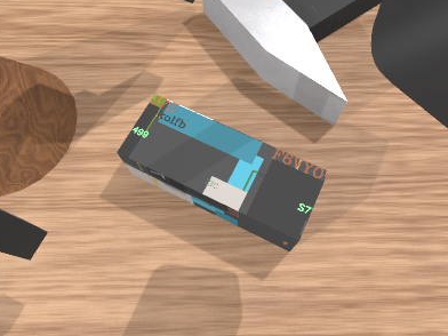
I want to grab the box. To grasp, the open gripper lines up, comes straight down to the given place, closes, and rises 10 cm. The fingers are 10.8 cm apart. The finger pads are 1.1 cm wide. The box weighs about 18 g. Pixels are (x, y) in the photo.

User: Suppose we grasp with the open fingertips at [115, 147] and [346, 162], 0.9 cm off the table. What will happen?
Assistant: It slips out as the fingers close.
